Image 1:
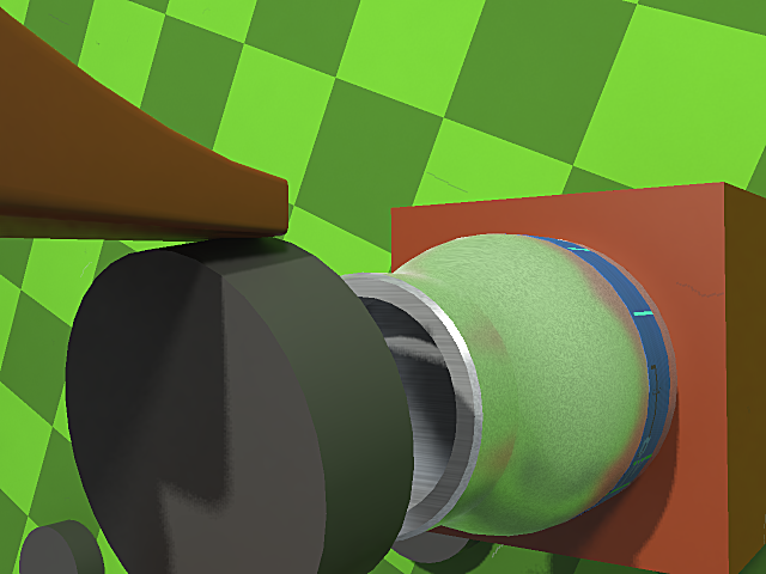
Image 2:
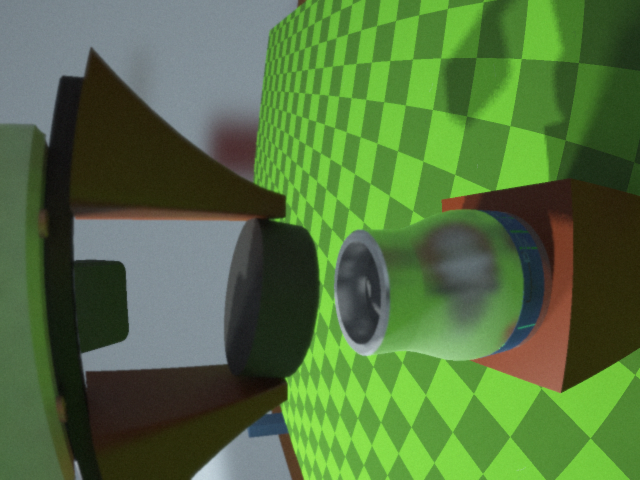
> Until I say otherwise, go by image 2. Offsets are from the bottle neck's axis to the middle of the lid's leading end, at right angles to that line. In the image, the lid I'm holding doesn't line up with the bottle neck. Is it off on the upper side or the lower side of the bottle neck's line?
lower
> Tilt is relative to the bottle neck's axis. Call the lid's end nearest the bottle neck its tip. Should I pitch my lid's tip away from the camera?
No.
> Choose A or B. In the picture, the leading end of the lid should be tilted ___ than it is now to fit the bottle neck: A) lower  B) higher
B
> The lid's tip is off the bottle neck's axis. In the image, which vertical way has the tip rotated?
Down
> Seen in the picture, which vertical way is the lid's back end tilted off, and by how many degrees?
Up, 8°
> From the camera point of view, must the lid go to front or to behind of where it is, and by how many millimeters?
To front, 2 mm
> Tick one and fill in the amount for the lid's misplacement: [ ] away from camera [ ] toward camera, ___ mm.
Away from camera, 2 mm
